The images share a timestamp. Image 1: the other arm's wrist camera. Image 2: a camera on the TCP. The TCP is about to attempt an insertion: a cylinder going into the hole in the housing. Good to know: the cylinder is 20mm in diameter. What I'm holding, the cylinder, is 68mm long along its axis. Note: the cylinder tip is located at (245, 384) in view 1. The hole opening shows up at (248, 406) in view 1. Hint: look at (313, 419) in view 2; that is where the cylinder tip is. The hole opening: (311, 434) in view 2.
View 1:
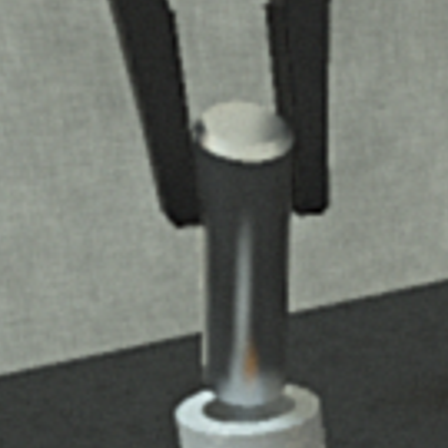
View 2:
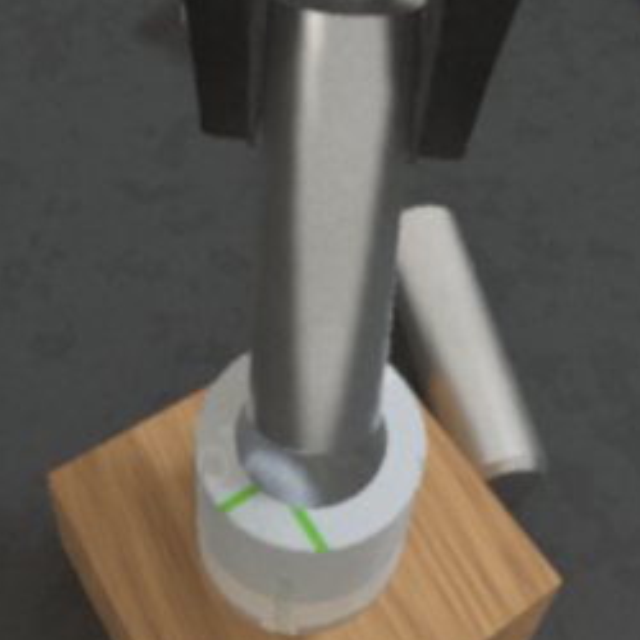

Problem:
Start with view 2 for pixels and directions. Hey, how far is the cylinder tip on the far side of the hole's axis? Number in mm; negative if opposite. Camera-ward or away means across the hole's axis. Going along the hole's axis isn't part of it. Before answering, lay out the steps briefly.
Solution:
View 2: tip at (313, 419), hole at (311, 434)
View 1: tip at (245, 384), hole at (248, 406)
Let g be the gap along the axis, d the offset away from view 2's camera, and s the offset to the right in view 2
s ≈ 0.0 mm
In view 2 it looks 2.3 mm out along the axis: 0.47 g + 0.88 d = 2.3
In view 1 it looks 5.4 mm out along the axis: 0.94 g - 0.33 d - 0.05 s = 5.4
Solving: g = 5.6 mm, d = -0.4 mm
=> -0.4

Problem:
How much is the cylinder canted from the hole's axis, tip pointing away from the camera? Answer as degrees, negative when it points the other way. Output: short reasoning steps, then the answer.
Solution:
If it were straight, the cylinder would be seen about 29° from end-on
It's seen about 52° from end-on
Its upper end leans 52 - 29 = 23° away from the camera, so its tip points toward the camera
=> -23

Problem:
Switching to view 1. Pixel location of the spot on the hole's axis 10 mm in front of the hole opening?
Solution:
(243, 367)

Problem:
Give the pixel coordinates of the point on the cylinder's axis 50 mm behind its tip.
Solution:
(244, 204)

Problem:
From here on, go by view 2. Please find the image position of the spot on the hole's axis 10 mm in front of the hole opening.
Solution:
(315, 401)

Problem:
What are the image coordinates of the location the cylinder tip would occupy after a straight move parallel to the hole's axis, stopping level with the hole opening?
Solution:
(311, 437)

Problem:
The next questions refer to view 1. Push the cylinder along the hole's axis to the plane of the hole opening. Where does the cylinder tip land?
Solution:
(248, 406)
